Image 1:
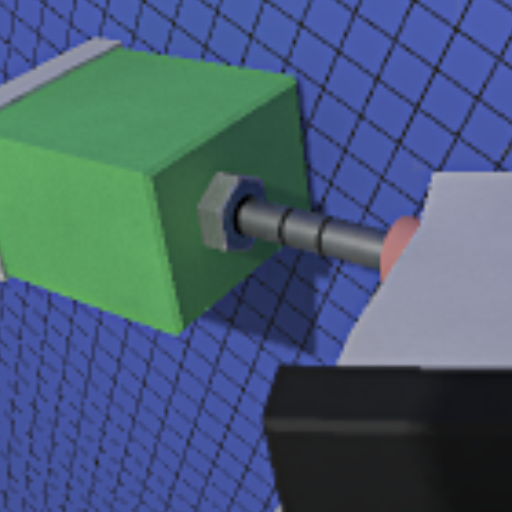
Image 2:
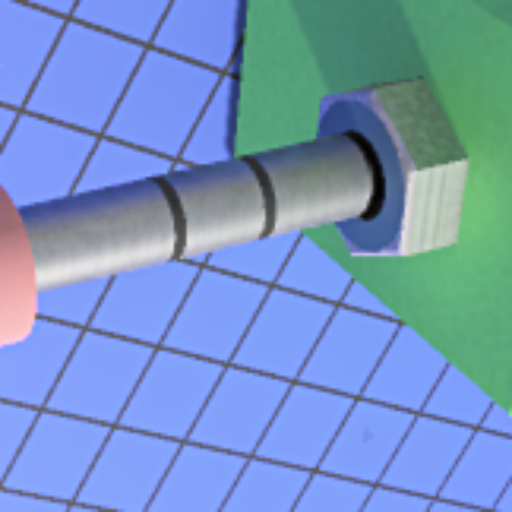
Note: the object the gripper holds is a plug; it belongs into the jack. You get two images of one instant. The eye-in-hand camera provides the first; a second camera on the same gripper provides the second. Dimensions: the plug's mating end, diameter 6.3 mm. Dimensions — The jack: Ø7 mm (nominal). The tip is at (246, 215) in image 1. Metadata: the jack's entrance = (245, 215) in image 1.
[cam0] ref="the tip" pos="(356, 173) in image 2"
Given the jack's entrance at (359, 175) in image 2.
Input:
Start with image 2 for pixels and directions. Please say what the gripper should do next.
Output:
It's lined up and straight, so slide it straight in.
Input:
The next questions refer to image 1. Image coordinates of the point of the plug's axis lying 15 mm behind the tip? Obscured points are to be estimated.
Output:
(319, 234)
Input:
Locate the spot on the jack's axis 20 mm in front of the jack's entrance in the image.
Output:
(344, 239)
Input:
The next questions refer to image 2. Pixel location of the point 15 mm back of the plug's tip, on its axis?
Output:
(182, 213)
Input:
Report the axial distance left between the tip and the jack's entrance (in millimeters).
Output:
0.2
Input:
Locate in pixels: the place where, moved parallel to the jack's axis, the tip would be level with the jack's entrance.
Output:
(358, 172)
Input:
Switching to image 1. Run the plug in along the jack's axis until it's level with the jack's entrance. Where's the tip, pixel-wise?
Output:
(246, 215)
